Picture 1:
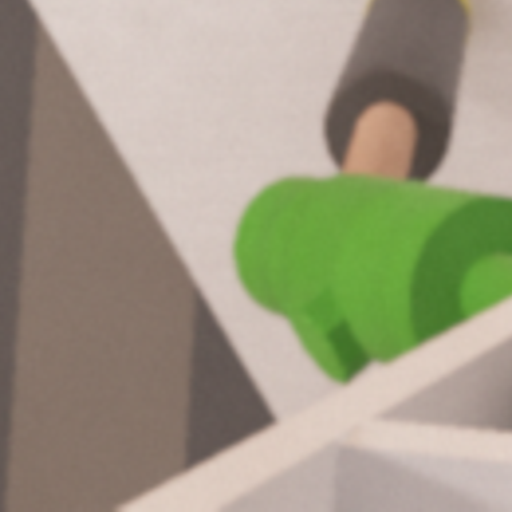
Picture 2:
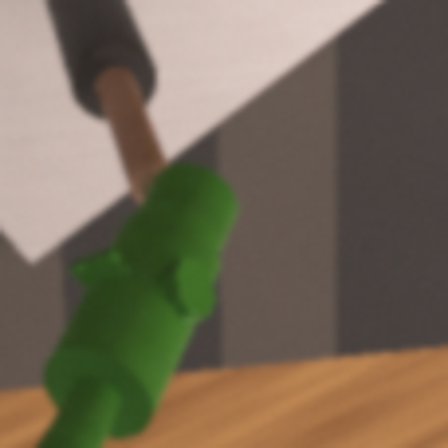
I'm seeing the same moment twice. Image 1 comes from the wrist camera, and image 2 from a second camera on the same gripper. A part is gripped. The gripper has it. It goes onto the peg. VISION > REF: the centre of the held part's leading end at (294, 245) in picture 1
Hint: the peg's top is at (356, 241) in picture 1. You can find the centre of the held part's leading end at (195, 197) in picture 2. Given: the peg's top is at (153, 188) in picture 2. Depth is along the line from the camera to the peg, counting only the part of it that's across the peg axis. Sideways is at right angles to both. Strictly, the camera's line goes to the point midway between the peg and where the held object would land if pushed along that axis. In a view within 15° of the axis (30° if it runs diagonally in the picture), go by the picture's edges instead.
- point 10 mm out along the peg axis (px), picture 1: (343, 285)
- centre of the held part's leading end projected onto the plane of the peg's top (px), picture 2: (191, 186)
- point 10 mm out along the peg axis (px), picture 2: (168, 229)
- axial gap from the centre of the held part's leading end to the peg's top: 3 mm

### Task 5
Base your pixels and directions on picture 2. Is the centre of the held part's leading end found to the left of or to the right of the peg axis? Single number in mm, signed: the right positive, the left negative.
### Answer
+4

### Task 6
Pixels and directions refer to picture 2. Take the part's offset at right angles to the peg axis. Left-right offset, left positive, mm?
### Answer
-4 mm
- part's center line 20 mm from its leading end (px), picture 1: (412, 274)
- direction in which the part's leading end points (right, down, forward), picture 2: [0.39, -0.47, 0.79]
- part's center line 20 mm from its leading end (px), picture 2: (136, 315)

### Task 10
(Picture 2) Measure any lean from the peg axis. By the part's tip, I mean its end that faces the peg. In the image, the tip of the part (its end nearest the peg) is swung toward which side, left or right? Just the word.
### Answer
right

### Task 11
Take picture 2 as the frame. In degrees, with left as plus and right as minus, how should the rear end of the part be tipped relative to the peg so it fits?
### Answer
-32°
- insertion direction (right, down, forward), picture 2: [-0.09, -0.27, 0.96]

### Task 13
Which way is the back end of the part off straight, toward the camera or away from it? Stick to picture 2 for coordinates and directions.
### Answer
Away from the camera, by 4°.

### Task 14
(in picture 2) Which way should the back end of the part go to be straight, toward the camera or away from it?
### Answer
Toward the camera, by 4°.
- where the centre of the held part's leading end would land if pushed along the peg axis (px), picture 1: (298, 234)
